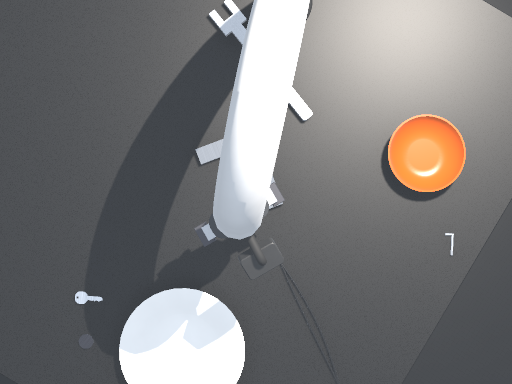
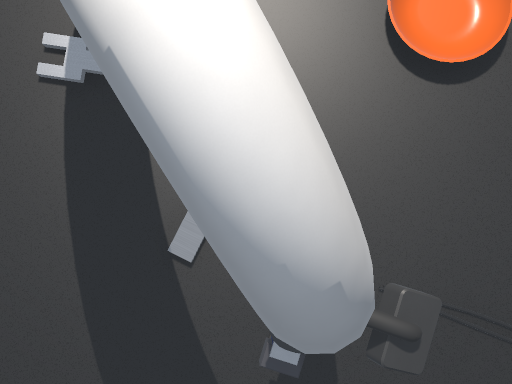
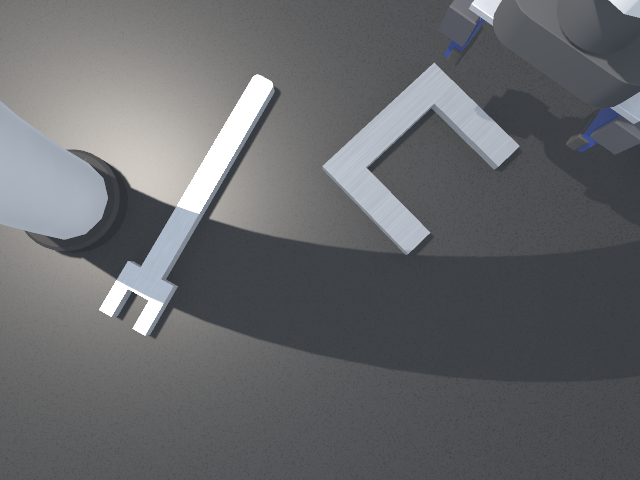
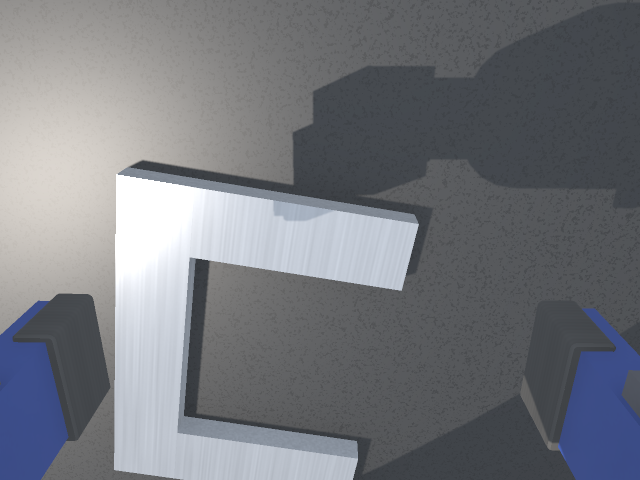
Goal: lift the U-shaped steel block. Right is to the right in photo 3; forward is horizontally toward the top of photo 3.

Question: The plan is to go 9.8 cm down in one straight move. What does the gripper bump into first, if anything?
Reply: The U-shaped steel block
